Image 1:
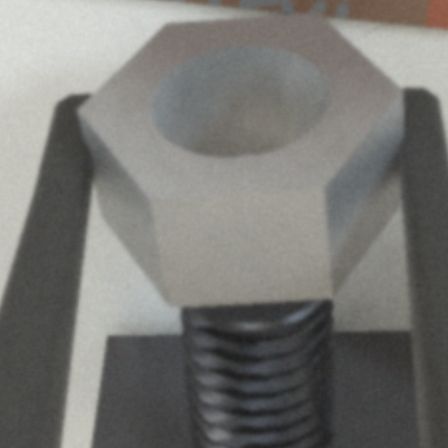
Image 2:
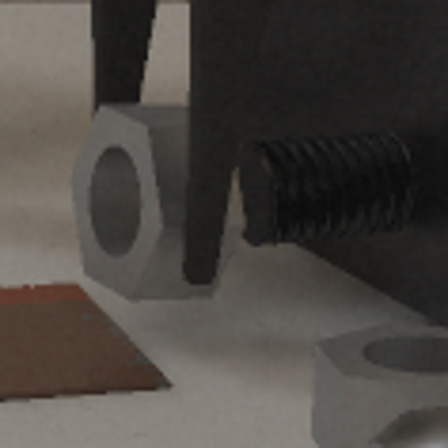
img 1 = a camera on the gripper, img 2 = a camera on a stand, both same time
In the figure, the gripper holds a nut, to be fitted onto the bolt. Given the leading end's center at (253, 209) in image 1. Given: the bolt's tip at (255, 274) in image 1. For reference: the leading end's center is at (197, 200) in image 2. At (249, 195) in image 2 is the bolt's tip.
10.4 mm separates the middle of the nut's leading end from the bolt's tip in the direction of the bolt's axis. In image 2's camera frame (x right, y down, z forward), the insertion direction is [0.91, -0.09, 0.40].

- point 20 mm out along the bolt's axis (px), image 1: (248, 144)
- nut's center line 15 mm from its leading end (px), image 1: (241, 113)
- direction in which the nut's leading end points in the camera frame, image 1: [0.07, 0.74, 0.67]
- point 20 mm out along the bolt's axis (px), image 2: (150, 205)
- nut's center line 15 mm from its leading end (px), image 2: (124, 201)
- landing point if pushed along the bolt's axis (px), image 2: (248, 195)
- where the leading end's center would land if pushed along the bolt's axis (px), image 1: (256, 274)
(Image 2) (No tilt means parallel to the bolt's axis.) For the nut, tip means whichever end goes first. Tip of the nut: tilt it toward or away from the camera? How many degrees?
Toward, 4°
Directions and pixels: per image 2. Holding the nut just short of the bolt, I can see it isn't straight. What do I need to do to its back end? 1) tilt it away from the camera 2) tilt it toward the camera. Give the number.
1
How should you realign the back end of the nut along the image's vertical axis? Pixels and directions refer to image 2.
Tilt it down
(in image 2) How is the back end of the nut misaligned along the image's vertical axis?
Tilted up
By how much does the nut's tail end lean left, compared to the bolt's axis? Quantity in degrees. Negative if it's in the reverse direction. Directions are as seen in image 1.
3
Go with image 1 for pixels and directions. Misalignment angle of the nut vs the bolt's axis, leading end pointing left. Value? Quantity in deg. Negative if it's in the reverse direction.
-3
